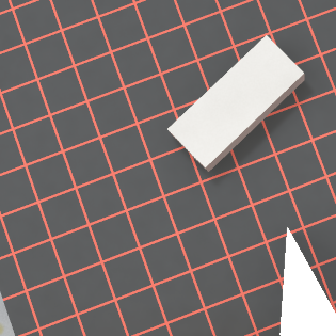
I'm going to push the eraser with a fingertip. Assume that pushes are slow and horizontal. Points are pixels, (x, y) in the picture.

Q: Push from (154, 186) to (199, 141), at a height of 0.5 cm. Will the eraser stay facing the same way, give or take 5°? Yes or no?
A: Yes
